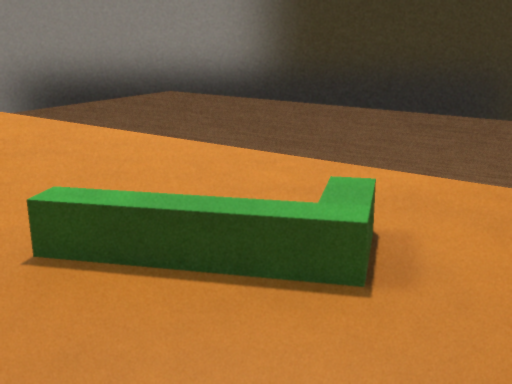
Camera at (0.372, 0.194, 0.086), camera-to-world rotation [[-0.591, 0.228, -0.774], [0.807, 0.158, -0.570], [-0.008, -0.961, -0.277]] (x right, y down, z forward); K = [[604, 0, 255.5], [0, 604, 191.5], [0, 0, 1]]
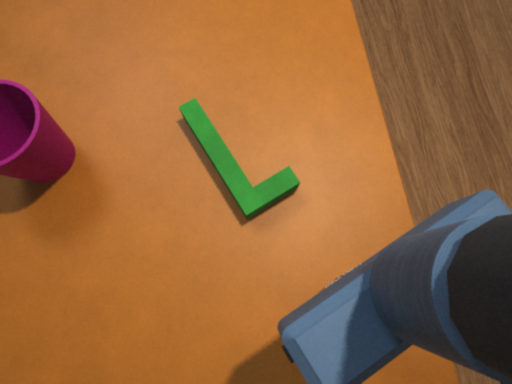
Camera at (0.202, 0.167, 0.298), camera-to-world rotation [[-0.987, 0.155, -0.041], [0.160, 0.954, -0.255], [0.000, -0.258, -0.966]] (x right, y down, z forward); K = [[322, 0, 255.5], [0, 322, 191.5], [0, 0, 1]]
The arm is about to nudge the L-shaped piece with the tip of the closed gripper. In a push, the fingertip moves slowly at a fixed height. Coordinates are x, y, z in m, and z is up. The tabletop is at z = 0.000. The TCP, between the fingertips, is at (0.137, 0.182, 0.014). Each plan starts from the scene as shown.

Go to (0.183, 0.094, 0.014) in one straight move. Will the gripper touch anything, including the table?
Yes.

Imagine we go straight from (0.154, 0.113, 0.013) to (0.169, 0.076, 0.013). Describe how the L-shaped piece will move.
It slides, and turns counterclockwise by about 10° (seen from above).

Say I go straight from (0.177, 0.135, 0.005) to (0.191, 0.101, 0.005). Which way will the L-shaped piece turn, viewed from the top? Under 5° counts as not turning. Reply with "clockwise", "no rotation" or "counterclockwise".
no rotation

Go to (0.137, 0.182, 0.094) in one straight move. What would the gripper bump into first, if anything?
Nothing

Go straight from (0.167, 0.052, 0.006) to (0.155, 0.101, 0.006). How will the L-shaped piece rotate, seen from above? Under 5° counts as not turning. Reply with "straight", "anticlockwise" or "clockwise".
clockwise

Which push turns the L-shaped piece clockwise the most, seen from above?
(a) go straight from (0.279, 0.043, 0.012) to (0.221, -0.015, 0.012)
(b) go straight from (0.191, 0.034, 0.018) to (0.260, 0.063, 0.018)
(a)

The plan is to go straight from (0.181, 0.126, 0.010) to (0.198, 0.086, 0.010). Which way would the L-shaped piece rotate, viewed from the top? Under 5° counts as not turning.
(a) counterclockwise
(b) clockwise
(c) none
c

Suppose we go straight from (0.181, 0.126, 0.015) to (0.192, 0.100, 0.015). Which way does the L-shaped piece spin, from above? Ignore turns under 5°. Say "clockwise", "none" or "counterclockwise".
none

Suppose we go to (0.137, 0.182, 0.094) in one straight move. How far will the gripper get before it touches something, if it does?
All the way

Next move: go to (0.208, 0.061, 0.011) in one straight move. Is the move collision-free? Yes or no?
No
